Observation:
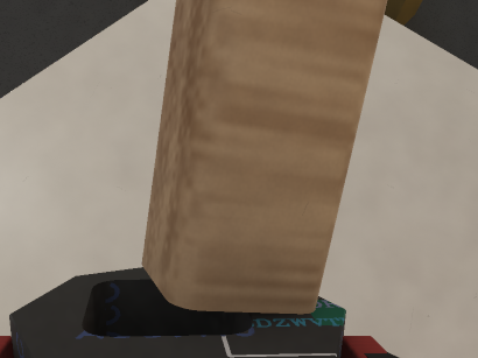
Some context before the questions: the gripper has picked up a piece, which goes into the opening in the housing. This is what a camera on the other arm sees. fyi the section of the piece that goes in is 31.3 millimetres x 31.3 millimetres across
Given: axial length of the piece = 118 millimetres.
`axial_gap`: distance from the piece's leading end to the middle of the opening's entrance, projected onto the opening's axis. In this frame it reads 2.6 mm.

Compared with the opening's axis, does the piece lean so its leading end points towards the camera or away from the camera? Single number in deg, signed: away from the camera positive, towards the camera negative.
-0.9
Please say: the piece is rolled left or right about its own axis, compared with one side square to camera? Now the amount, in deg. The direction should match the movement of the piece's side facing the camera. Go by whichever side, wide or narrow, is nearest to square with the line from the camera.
Right, 23.6°
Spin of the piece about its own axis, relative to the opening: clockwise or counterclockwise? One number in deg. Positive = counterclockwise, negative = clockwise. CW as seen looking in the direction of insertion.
13.2
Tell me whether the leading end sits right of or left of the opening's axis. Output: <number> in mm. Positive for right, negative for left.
12
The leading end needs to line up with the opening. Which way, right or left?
Left
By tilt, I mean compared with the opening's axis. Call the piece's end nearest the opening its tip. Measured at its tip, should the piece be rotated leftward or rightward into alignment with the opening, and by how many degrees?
Rightward, 8.0°
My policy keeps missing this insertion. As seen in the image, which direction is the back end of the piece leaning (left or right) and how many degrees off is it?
Right, 8.0 degrees
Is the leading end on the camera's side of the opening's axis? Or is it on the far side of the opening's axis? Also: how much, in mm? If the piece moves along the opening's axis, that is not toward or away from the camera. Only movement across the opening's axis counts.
Far side, 5 mm
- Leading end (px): (223, 284)
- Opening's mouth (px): (166, 303)
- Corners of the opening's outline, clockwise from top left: (94, 280), (232, 278), (257, 334), (78, 337)
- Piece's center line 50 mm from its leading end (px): (268, 32)
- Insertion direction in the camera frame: [0.00, 0.95, 0.32]
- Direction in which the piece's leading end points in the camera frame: [-0.14, 0.94, 0.30]
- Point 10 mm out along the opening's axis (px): (165, 257)
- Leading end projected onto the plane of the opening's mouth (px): (223, 295)
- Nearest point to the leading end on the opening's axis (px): (166, 292)
